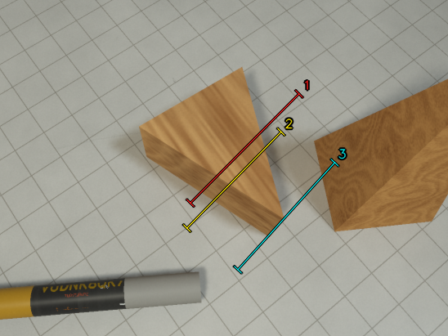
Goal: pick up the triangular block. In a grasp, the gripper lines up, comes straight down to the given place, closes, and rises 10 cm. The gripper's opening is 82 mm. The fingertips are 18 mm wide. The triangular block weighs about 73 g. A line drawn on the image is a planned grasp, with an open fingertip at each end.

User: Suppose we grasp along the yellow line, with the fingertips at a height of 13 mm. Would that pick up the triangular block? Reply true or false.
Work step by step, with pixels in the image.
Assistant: Open fingertips: (186, 228) and (281, 131)
Way in: clear.
The fingers overlap it by 31 mm from their tips.
Width at the pads: 38 mm
Once gripped, the pads press on it about 20° from head-on.
Weight: about 73 g
Center of mass: (218, 149), 17 mm horizontally from the middle of where it's gripped
The pads can hold that.
Answer: true
